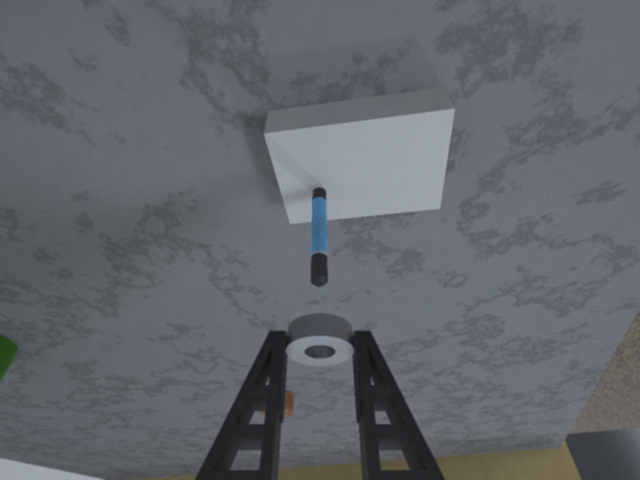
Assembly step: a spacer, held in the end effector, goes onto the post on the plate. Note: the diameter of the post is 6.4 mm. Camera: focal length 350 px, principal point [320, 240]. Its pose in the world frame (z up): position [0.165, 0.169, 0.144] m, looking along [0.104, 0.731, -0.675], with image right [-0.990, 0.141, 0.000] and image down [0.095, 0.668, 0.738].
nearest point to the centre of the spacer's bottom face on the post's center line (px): [319, 319]
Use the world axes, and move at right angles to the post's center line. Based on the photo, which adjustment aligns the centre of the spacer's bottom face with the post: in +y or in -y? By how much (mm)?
-y, 7 mm
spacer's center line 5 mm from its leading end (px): [320, 343]
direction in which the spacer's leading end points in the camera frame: [0.00, -0.74, 0.68]
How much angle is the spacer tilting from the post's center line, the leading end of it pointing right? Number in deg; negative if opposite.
0
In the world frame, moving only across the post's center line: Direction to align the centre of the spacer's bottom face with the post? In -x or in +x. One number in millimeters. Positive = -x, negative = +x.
+1
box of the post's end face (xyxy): [314, 281, 324, 287]
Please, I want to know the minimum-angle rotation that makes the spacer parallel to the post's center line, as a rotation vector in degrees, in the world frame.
[0, 0, 0]
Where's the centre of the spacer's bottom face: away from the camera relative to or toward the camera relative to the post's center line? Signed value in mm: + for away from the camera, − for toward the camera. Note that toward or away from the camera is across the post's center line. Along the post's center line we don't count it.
+7
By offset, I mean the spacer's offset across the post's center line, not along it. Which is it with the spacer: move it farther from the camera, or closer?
Move it closer to the camera, 7 mm.
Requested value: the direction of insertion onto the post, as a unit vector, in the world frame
[0.00, 0.00, -1.00]
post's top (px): [319, 284]
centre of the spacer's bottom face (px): [320, 329]
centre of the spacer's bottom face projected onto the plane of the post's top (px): [320, 294]
